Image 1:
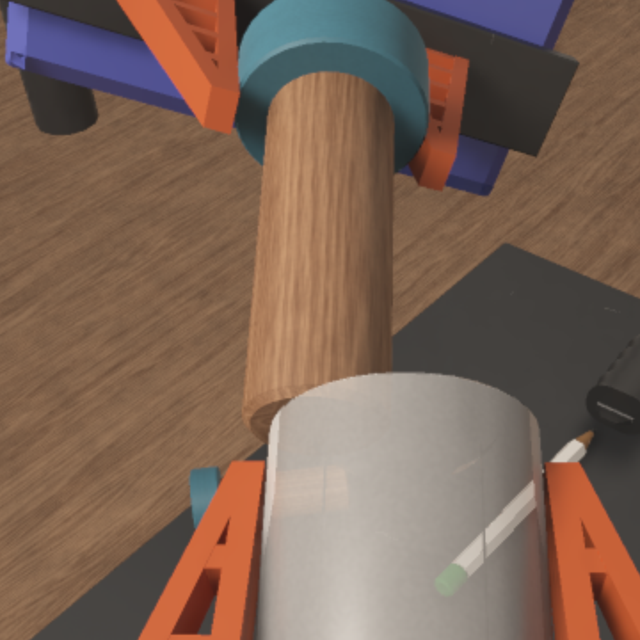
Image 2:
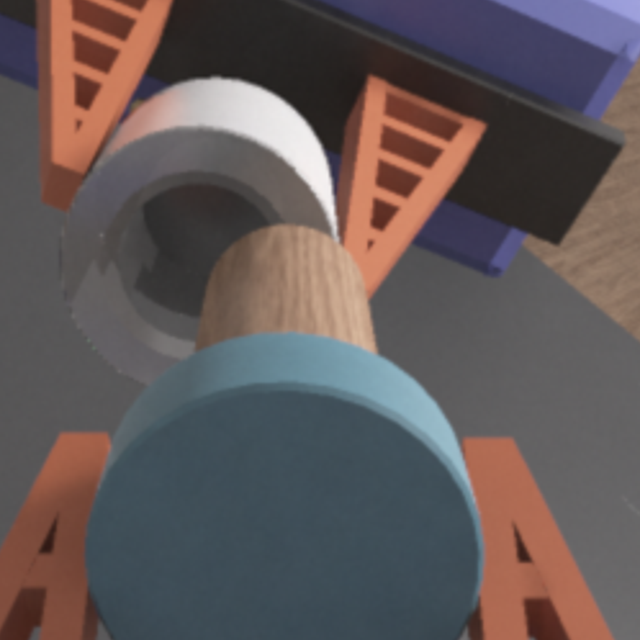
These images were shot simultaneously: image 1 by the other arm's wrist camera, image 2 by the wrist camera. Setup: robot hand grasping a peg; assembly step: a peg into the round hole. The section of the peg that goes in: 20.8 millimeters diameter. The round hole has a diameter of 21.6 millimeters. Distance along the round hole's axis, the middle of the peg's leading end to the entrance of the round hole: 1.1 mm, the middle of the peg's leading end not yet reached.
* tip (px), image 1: [316, 428]
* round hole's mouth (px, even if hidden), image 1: [403, 438]
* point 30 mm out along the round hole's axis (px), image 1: [403, 260]
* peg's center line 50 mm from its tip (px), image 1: [329, 151]
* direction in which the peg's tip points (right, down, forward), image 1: [-0.03, 0.92, -0.39]
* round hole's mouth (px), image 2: [198, 269]
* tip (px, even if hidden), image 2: [285, 301]
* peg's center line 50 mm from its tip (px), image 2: [283, 471]
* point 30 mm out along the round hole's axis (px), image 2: [179, 351]
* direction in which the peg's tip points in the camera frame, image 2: [0.07, -0.44, 0.89]
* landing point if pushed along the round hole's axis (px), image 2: [285, 298]
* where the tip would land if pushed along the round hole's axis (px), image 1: [315, 435]

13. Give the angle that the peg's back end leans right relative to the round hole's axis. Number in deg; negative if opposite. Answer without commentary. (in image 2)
0

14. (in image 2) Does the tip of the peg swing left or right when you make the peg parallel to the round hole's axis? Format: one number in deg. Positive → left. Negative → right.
0

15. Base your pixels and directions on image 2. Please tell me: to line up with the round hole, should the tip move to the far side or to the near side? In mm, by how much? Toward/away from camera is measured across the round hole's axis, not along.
near side, 3 mm

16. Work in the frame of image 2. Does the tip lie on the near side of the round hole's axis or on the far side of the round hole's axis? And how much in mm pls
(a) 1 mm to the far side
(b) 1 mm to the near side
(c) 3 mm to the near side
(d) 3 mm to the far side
d

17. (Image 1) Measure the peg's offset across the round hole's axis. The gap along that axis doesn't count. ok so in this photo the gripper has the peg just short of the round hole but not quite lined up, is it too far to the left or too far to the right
too far to the left
